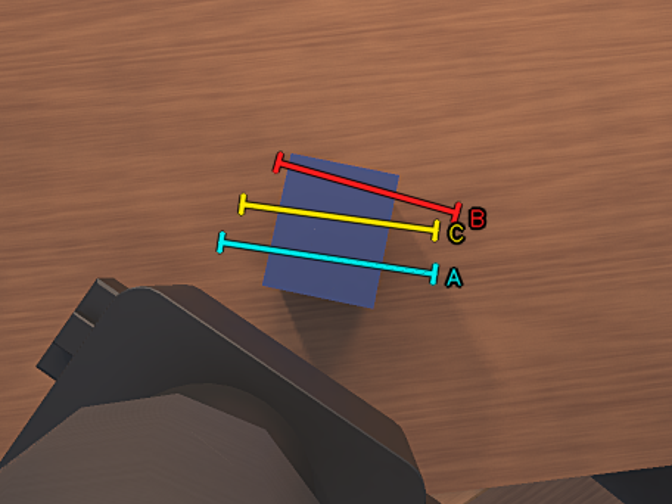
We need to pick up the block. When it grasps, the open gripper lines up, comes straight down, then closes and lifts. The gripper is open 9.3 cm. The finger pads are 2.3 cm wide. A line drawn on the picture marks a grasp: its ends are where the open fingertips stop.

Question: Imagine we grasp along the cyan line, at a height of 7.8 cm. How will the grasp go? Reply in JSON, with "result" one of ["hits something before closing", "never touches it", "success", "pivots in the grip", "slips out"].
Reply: {"result": "never touches it"}
